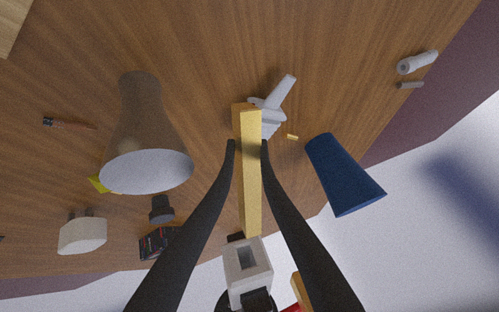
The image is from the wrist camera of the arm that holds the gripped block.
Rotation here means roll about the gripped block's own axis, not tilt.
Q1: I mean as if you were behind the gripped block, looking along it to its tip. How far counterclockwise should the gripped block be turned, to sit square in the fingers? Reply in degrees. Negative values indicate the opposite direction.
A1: -20
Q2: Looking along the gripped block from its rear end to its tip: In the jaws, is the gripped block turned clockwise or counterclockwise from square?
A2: Counterclockwise
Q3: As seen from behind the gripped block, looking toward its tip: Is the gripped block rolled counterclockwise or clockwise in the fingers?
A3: Counterclockwise
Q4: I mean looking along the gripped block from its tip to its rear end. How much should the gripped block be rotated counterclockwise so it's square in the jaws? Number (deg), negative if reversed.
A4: 20
